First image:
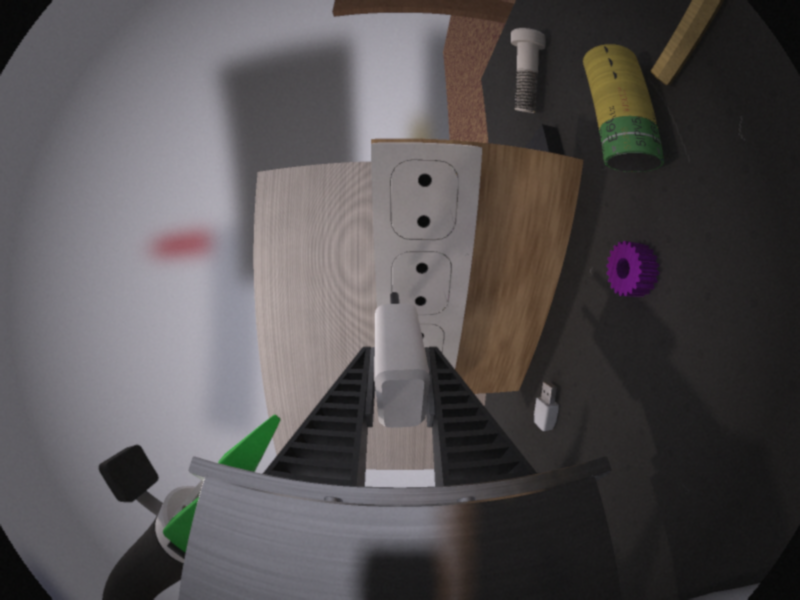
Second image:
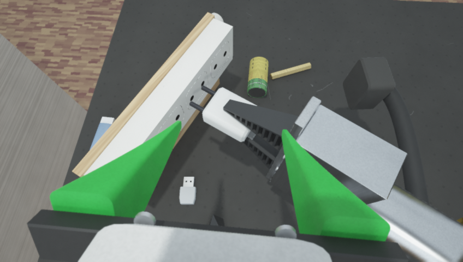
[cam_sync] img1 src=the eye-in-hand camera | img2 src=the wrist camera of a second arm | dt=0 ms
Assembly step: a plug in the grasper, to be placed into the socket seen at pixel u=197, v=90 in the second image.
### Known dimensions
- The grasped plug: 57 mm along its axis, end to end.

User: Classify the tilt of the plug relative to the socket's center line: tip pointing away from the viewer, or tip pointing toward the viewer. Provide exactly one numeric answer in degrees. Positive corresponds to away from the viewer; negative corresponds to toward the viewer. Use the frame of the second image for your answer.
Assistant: -3
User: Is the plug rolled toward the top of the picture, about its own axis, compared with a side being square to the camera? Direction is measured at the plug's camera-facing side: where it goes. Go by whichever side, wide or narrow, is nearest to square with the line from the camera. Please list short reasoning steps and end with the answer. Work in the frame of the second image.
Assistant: Across its tip, its midline runs from (189,104) to (203,85)
Square to the camera, that would run from (190,106) to (202,83)
So it's rolled about 24° toward the top of the picture
=> yes
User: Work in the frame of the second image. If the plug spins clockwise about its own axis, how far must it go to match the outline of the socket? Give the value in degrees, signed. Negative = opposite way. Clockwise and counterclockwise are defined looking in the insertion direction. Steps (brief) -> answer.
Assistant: Across its tip, its midline runs from (189,104) to (203,85)
Matched to the socket, that would run from (189,104) to (203,85)
So it's rolled about 0°
=> 0
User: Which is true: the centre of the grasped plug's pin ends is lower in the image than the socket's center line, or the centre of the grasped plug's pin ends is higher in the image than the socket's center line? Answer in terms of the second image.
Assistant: lower
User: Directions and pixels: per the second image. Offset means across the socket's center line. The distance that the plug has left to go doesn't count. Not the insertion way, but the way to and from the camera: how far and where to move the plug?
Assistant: 16.7 mm farther from the camera
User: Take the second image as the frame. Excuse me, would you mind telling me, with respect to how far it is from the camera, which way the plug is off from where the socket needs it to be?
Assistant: Too near the camera
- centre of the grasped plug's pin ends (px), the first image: (394,311)
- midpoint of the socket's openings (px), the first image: (421,285)
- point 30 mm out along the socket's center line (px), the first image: (425,321)
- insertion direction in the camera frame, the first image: [0.00, -0.54, 0.84]
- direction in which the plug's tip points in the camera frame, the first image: [-0.06, -0.54, 0.84]
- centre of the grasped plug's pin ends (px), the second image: (196,95)
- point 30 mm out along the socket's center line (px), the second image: (224,104)
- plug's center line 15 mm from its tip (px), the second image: (210,102)
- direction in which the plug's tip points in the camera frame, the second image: [-0.86, -0.48, 0.14]
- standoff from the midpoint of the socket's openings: 7.7 mm
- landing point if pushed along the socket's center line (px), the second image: (189,91)
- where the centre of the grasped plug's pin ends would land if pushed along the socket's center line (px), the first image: (394,302)
